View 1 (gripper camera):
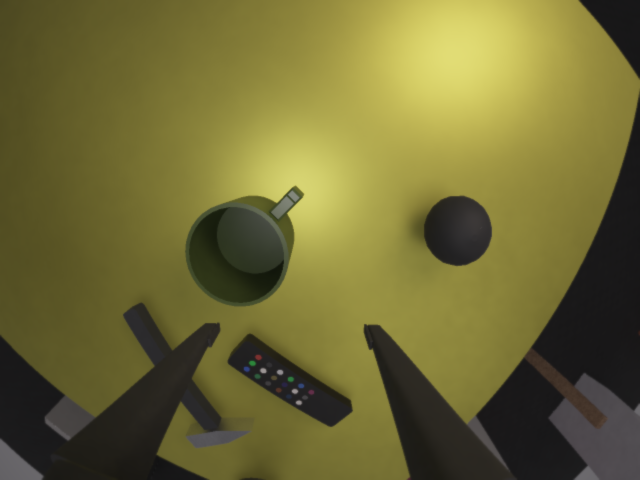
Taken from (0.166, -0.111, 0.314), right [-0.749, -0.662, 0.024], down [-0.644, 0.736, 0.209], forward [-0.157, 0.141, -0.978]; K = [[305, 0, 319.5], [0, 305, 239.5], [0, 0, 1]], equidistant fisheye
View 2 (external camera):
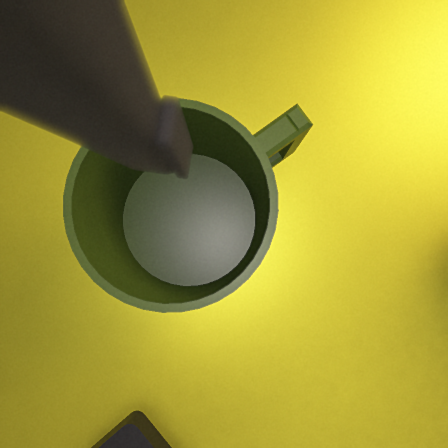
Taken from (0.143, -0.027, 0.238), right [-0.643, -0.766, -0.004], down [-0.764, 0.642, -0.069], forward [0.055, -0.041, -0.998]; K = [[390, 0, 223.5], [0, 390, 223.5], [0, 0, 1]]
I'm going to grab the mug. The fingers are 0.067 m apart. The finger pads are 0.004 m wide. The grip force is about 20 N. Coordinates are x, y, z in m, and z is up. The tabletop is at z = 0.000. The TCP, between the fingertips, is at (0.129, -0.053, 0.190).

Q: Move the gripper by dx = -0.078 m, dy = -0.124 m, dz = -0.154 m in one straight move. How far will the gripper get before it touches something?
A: About 0.169 m
